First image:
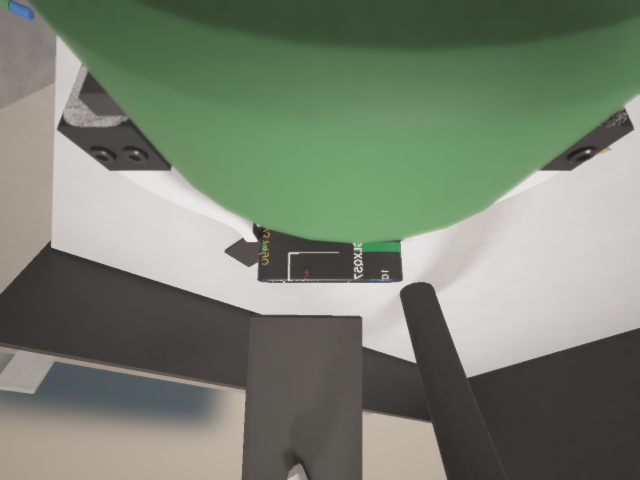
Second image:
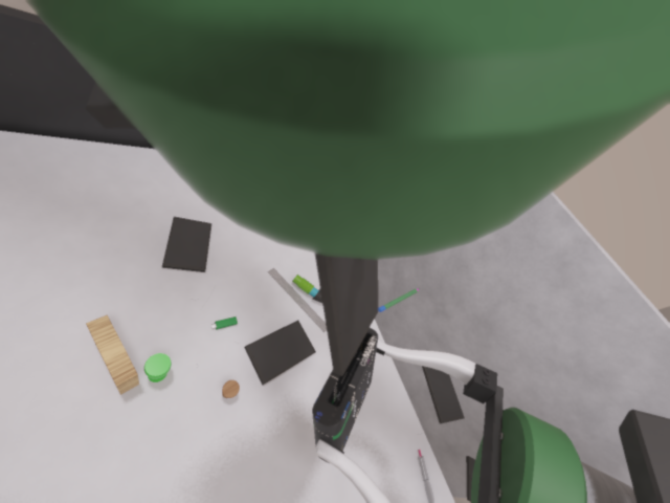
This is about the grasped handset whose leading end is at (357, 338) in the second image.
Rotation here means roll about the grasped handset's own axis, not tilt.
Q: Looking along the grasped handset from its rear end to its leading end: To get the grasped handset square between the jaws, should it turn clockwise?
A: no
